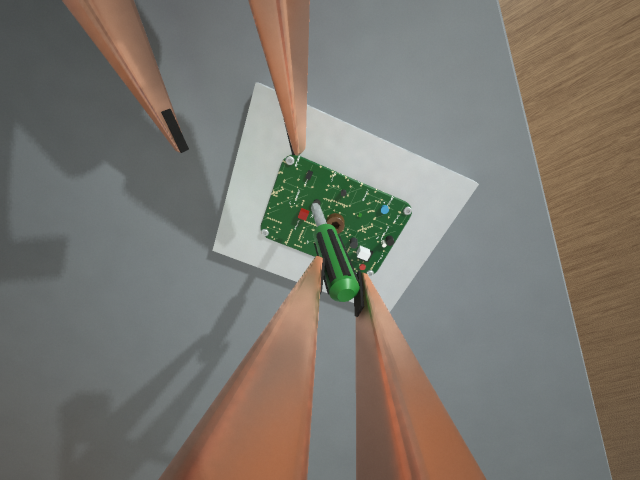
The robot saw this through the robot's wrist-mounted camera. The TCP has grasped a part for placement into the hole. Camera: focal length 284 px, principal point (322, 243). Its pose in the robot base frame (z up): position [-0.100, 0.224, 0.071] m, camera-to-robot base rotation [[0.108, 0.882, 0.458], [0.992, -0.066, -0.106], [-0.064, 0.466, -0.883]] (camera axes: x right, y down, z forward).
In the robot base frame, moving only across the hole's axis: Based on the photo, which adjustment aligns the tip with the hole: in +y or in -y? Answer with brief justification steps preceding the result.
Move right ≈ 16.1 mm, along [0.23, 0.97, 0.00]
Move away from the camera ≈ 21.6 mm, along [0.97, -0.23, 0.00]
y: 16.1 × 0.97 + 21.6 × -0.23 = 10.6 mm
=> +y

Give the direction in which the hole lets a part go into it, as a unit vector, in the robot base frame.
[0.00, 0.00, -1.00]

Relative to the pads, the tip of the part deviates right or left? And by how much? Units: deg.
15° left

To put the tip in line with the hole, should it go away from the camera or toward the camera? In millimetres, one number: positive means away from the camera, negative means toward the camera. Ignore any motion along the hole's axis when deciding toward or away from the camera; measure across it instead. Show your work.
Tip at (315, 206), hole at (335, 226)
Gap along the axis ≈ 20.6 mm
Pushed straight in, it lands at (317, 196)
Its miss has a component of 26.6 px toward the camera
Scale that way ≈ 1.23 px/mm
Offset = 26.6 / 1.23 = 21.6 mm
=> 21.6

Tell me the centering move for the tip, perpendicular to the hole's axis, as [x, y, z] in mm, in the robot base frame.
[24.7, 10.7, 0.0]

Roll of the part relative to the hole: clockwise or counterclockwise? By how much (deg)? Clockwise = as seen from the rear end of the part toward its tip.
Can't tell exactly from this view: probably between 14° clockwise and 17° counterclockwise. A closer look or another angle would help.

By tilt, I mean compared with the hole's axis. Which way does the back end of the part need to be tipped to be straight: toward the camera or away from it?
The back end needs to be tipped toward the camera.

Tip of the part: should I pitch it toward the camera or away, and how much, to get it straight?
Away, 4°

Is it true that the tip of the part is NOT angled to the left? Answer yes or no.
no

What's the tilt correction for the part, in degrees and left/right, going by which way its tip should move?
14° right

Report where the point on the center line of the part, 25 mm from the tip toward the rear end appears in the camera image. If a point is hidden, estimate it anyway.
(321, 224)

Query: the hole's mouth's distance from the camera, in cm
22.2 cm

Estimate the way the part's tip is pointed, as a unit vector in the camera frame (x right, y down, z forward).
[-0.17, -0.55, 0.82]

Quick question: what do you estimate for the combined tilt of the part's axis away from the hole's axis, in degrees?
15
